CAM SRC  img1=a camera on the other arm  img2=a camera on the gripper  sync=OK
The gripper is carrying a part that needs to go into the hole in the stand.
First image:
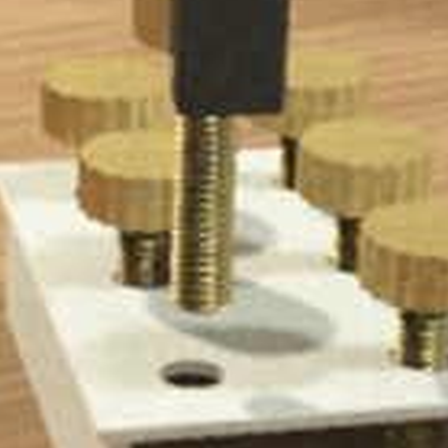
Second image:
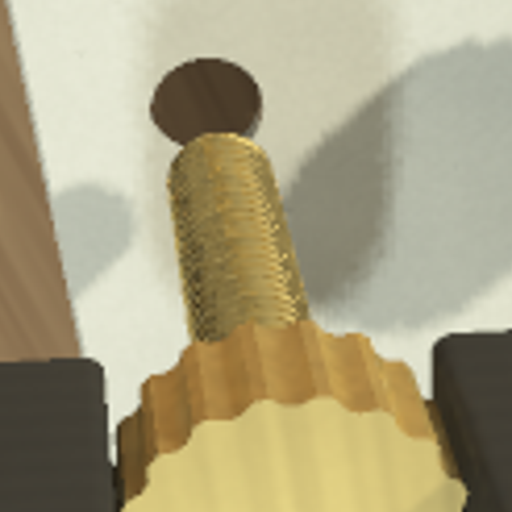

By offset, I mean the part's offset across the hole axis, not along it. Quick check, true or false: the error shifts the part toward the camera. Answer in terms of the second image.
False
